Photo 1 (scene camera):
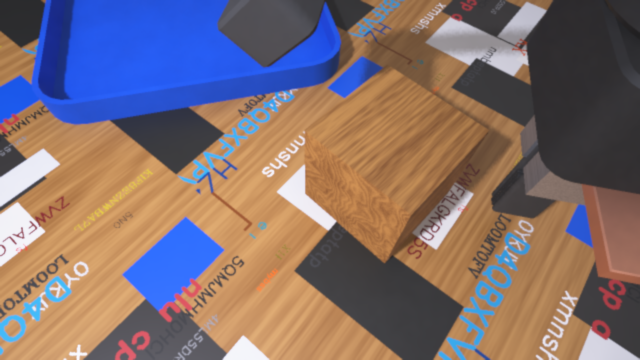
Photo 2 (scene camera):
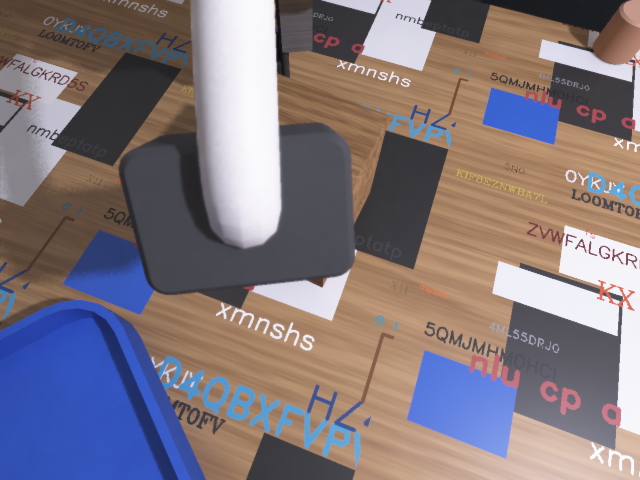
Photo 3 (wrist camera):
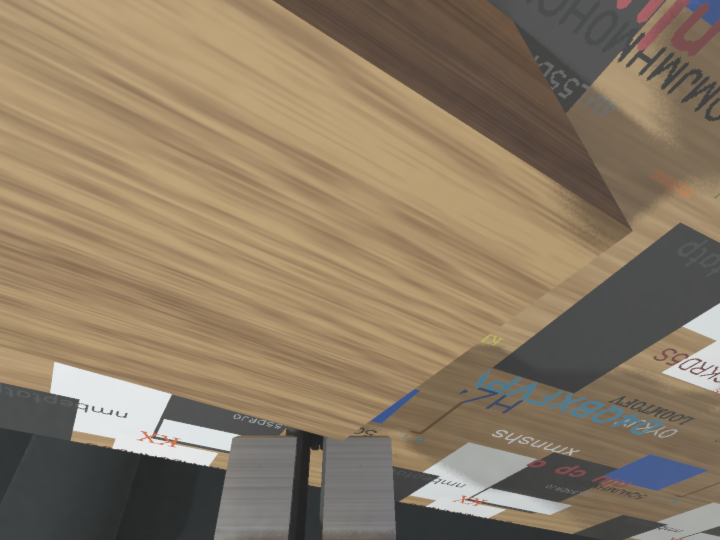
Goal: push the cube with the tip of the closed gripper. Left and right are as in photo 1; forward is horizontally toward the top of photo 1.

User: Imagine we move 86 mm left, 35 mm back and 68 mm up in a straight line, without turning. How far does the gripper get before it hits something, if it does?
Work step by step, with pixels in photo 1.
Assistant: Path of the gripper's tip: (512, 205) to (381, 204)
Height above the table: 11 mm to 79 mm
After 57 mm, a finger hits the cube at (449, 173).
Answer: About 57 mm
